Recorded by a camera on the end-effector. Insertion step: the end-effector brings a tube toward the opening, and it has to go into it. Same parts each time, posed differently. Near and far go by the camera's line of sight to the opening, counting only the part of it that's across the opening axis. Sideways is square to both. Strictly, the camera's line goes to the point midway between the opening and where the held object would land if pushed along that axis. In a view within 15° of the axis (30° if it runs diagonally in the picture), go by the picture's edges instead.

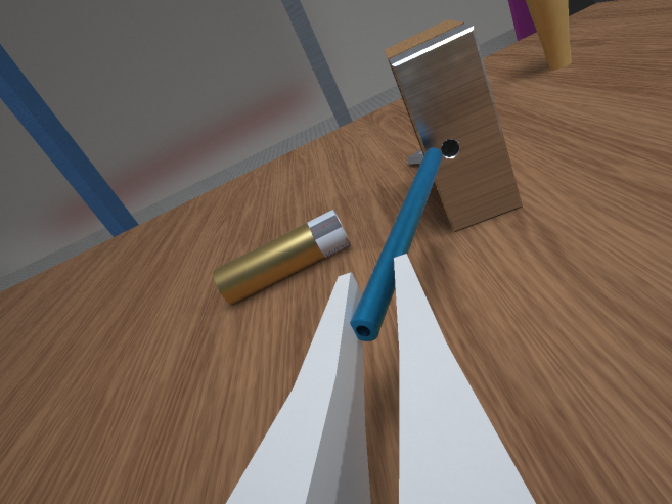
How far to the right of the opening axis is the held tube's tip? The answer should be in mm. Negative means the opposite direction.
-7.1
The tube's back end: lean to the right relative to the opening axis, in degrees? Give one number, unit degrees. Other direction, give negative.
-18

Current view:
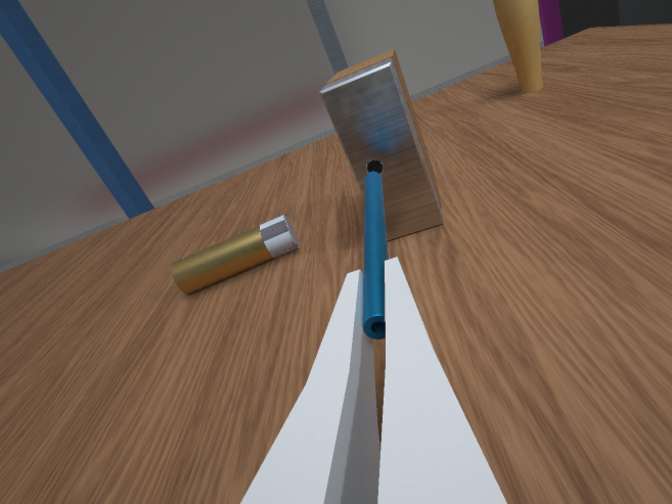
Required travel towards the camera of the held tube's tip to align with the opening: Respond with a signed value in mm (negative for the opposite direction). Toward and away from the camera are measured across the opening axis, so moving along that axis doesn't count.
-2.1
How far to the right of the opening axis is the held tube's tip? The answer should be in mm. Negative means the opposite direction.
0.2
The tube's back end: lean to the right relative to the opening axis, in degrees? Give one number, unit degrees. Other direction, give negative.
4

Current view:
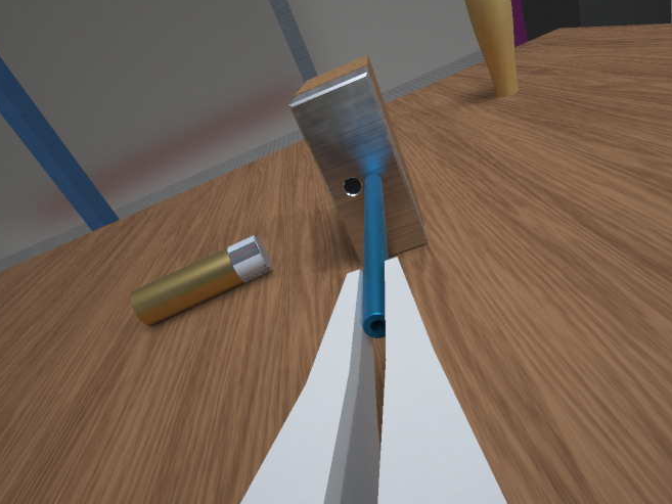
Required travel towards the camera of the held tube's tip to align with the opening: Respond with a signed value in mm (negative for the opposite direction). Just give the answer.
-2.5
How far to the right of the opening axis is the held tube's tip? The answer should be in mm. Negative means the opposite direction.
8.5
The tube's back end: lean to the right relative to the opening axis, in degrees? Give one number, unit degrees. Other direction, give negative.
0

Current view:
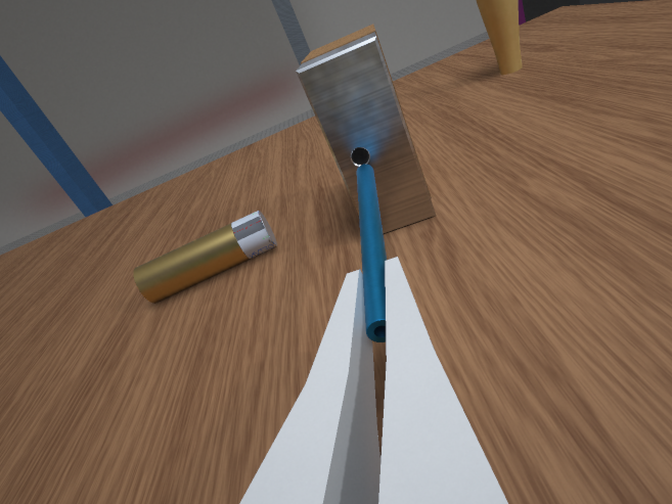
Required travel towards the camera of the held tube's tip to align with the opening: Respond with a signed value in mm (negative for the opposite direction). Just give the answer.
4.7
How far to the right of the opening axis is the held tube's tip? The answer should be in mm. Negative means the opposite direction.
2.0
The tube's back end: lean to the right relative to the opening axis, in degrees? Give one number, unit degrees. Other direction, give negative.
2

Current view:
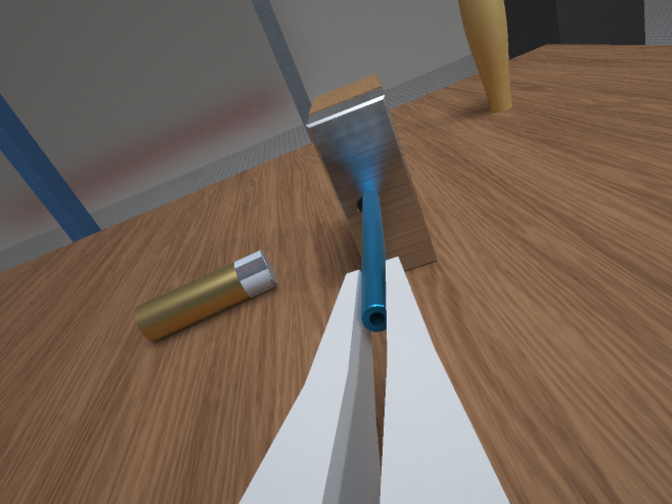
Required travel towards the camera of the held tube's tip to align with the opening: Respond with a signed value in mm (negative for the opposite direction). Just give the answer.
-2.9
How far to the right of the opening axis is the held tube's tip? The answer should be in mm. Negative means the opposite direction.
2.4
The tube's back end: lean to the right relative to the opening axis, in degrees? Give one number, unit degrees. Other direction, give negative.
-1

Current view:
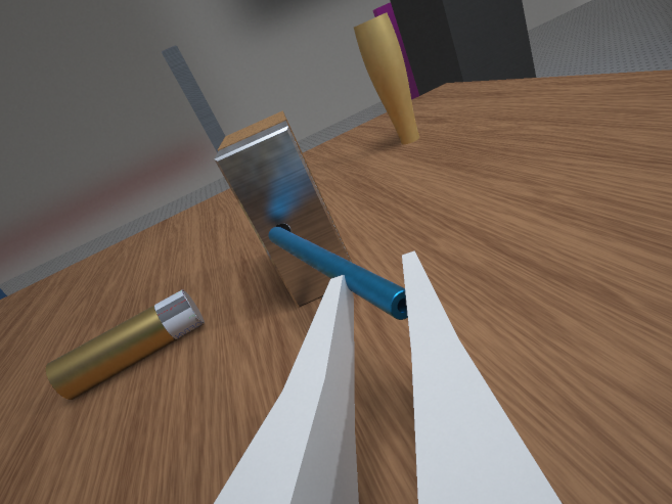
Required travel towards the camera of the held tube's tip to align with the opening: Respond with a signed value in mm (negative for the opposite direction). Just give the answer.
-2.3
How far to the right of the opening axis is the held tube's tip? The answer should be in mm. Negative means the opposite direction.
-2.4
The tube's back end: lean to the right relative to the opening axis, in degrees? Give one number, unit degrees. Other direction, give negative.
16

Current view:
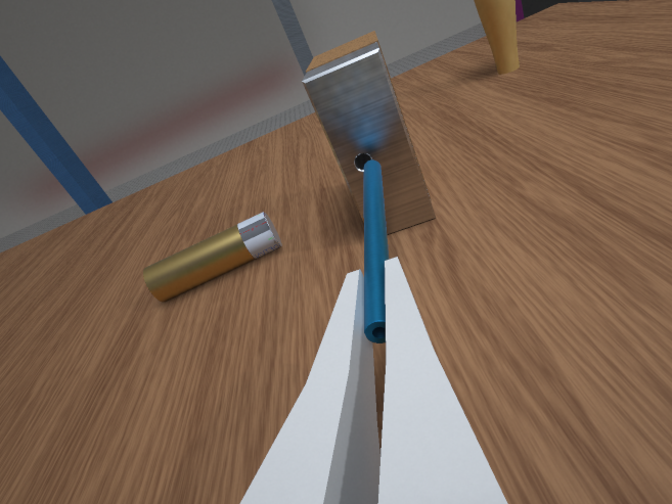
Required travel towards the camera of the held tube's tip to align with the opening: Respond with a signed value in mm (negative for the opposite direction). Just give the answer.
-1.2
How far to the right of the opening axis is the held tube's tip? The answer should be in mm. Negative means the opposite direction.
3.5
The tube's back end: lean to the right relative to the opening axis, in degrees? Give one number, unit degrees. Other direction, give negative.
-1

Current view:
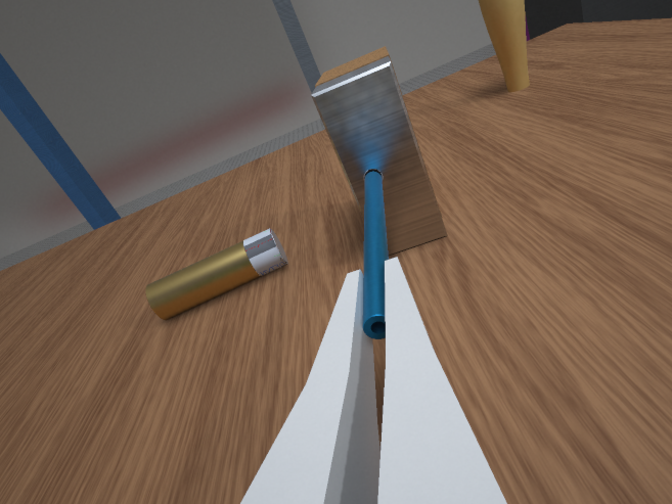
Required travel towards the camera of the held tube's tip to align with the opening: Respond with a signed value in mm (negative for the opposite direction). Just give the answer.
0.0
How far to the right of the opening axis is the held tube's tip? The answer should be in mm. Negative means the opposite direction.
0.0
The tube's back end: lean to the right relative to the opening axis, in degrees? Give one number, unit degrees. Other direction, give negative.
0
